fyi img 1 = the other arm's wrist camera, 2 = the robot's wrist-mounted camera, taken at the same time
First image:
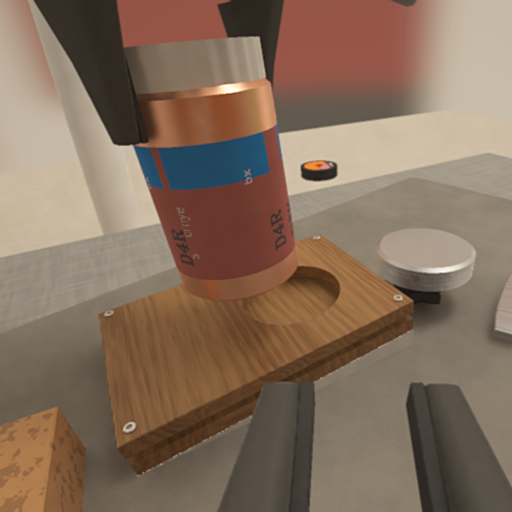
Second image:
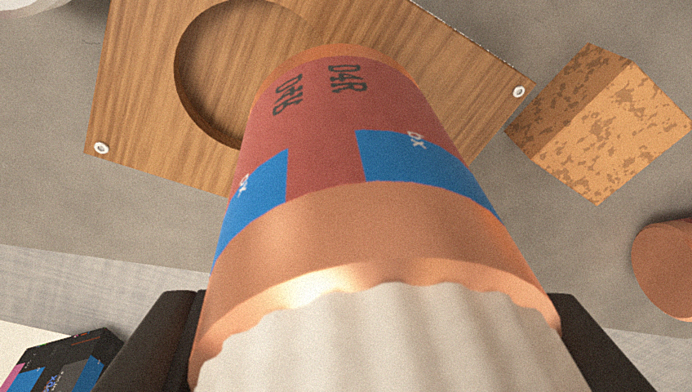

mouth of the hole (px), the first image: (291, 292)
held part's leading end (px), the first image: (242, 271)
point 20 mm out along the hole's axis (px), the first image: (285, 260)
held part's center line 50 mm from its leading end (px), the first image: (214, 161)
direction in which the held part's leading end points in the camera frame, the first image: [0.08, 0.84, 0.54]
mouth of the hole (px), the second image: (257, 85)
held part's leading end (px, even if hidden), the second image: (338, 132)
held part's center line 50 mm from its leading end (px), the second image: (358, 255)
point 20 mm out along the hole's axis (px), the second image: (254, 110)
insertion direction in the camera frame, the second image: [-0.14, -0.61, 0.78]
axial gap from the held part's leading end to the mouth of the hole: 2.73 cm
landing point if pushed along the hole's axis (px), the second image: (329, 96)
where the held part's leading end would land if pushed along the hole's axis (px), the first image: (255, 316)

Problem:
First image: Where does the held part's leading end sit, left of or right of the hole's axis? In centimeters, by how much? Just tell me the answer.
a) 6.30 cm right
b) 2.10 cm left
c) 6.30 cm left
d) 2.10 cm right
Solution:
b

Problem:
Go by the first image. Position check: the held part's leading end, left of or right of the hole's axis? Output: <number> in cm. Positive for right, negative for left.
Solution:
-2.10

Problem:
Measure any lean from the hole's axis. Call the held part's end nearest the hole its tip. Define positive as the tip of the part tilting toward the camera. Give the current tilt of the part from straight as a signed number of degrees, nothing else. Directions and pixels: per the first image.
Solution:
3

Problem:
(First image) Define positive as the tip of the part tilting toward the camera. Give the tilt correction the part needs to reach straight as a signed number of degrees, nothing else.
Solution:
-3

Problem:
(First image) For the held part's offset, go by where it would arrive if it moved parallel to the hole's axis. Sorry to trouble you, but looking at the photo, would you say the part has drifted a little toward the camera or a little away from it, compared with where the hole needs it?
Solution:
toward

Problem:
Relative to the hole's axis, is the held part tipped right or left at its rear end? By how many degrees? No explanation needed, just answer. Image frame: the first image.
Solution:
right, 1°

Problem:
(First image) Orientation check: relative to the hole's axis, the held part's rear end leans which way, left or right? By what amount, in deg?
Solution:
right, 1°

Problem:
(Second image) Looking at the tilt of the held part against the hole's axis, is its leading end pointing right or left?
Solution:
right

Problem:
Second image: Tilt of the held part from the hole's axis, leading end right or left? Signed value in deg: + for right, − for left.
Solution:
3

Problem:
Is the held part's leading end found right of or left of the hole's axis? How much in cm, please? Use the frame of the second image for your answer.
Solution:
right, 2.45 cm

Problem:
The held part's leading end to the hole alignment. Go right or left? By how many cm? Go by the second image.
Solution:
left, 2.45 cm
